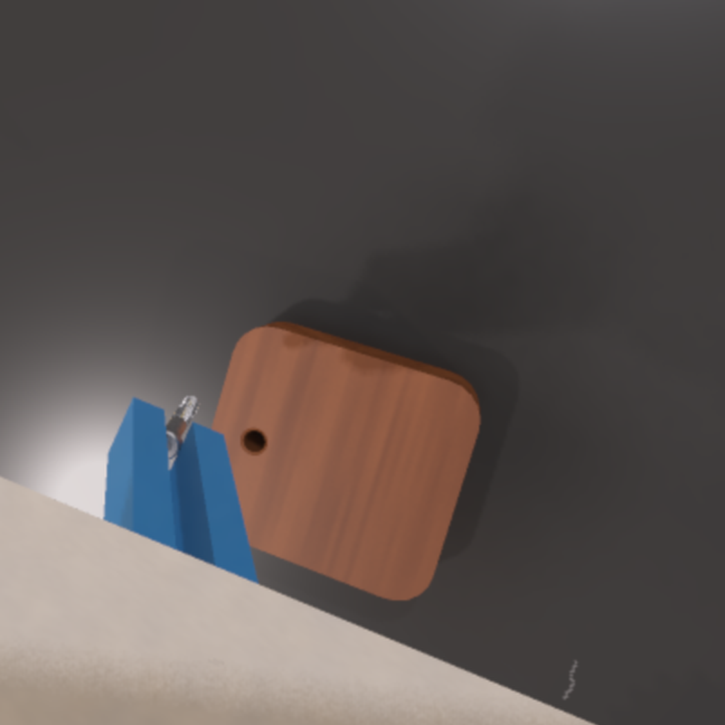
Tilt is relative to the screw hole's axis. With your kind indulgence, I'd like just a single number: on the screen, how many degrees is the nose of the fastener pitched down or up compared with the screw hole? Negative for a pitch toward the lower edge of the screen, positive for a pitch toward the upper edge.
+8°
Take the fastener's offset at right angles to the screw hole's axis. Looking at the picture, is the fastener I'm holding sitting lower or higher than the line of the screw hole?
higher
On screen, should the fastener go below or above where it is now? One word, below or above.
below
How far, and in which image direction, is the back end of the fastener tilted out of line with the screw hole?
4° to the right
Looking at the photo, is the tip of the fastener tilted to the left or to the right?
To the left.
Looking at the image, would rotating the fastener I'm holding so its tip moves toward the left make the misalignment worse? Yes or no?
Yes
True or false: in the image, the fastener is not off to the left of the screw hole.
False
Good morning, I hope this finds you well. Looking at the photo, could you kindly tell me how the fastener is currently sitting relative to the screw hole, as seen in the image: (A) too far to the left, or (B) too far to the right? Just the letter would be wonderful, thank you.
A
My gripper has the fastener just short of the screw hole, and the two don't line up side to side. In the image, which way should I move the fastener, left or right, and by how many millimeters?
Right, 5.0 mm
